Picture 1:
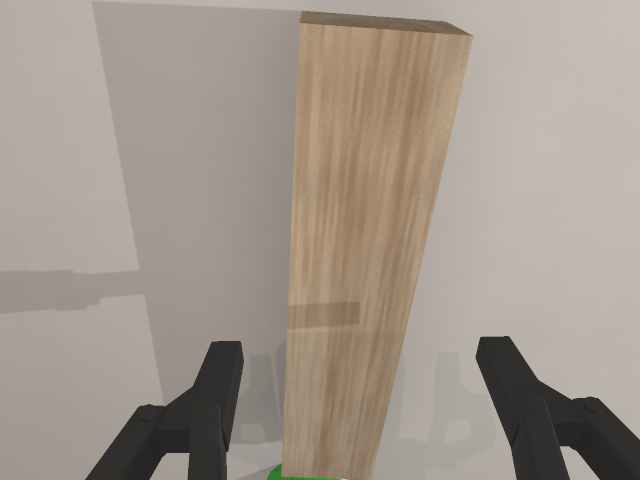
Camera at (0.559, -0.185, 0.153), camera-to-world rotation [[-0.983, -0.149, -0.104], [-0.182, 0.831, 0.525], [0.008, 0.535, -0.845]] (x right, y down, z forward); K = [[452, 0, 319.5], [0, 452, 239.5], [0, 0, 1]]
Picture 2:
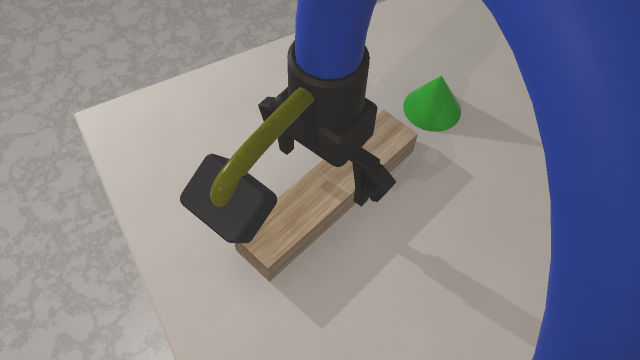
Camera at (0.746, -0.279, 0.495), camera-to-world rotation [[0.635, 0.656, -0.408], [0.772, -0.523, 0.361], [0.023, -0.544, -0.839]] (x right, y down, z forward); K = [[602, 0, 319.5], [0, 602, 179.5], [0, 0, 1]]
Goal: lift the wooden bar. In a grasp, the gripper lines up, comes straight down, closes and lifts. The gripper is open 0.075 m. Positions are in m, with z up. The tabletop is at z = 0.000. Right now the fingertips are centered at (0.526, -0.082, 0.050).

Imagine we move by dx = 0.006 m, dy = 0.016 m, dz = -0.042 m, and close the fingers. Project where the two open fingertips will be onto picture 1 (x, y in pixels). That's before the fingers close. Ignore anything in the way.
(239, 302) and (420, 298)

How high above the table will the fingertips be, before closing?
0.008 m

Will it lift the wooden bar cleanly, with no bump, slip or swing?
Yes.

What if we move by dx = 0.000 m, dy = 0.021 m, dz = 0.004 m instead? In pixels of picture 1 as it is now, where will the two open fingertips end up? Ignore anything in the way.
(235, 405) and (458, 402)

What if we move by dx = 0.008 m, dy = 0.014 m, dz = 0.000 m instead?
(214, 378) and (439, 374)
